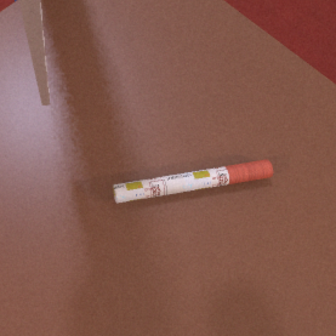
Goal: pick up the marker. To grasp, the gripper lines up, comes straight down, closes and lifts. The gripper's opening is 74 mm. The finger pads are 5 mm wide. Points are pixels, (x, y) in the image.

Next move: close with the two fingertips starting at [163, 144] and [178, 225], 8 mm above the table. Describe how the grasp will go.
It's held firmly, and lifts cleanly.
